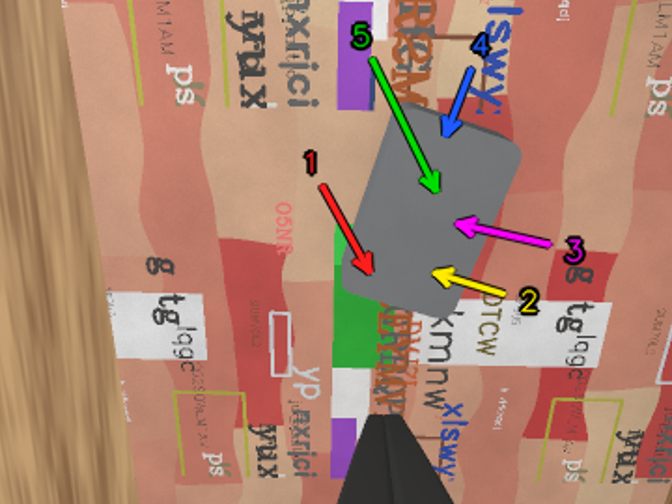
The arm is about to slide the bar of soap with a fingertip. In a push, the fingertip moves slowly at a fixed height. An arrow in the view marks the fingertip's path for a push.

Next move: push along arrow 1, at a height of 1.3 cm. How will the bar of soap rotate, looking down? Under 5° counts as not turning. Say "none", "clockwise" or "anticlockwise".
anticlockwise

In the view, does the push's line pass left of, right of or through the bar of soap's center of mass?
Left of it

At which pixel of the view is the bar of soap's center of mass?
(424, 213)

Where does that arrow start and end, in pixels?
From (322, 186) to (369, 271)
